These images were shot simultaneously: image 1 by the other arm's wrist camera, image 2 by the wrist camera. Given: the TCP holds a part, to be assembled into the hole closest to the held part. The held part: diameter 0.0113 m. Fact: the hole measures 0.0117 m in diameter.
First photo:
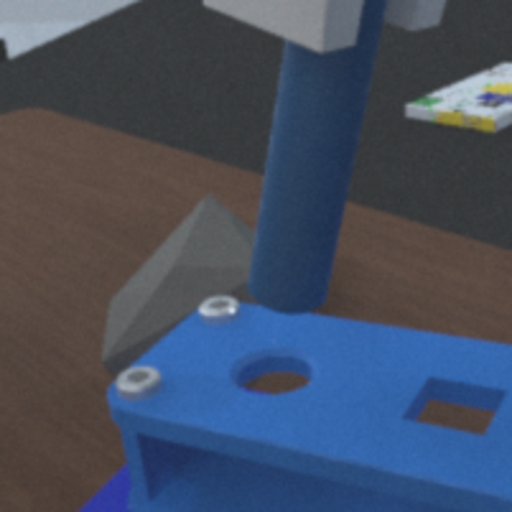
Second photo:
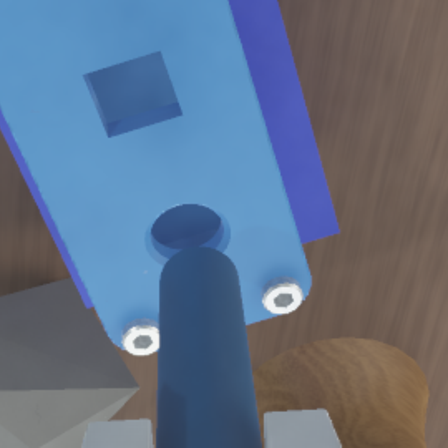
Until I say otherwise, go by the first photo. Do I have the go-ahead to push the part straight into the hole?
No. Tilt the part's back end 13° to the left and 6° further from the camera, pivoting on its tip. Shift the part 2.8 mm to the left and 2.9 mm further from the camera. Then slide it straight in.
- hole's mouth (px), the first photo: [274, 370]
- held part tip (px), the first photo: [285, 296]
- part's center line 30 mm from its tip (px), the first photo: [322, 96]
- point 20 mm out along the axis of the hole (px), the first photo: [261, 249]
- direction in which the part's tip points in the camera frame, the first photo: [-0.13, 0.85, 0.51]
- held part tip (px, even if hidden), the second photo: [199, 278]
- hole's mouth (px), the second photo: [187, 237]
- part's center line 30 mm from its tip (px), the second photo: [207, 414]
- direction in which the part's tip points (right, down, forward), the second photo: [-0.01, -0.27, 0.96]
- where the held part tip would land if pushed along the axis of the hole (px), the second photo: [188, 217]
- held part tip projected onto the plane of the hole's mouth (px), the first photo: [293, 378]
